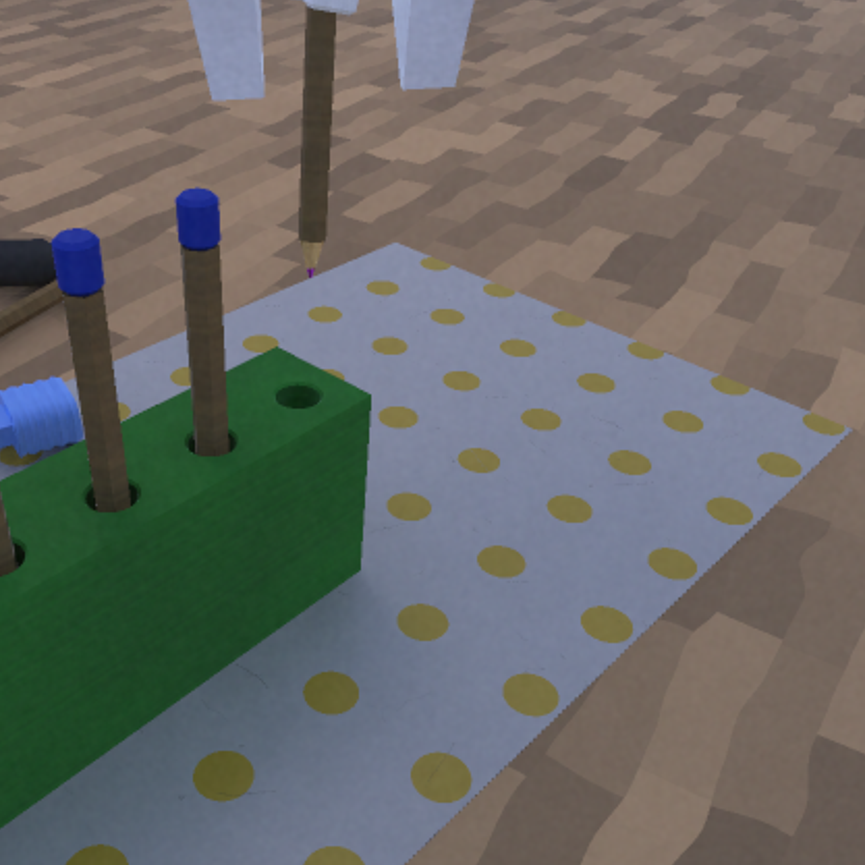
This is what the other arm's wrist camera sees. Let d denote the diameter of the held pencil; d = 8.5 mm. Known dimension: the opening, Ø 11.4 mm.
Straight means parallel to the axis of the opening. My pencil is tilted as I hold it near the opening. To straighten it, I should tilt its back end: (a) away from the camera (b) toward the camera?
b
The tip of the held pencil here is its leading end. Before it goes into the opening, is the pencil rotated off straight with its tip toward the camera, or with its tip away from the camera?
It's rotated with its tip toward the camera.
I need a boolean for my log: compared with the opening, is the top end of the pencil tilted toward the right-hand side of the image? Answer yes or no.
yes
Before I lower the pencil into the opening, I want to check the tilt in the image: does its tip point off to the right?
No
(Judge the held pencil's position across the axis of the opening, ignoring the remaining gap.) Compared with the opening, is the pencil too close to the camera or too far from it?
Too far
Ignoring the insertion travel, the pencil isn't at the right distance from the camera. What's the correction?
Bring it closer to the camera.
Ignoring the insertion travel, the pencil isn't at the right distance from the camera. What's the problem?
It's too far from the camera.
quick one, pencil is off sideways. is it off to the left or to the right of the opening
to the right
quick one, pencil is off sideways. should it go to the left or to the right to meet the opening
to the left
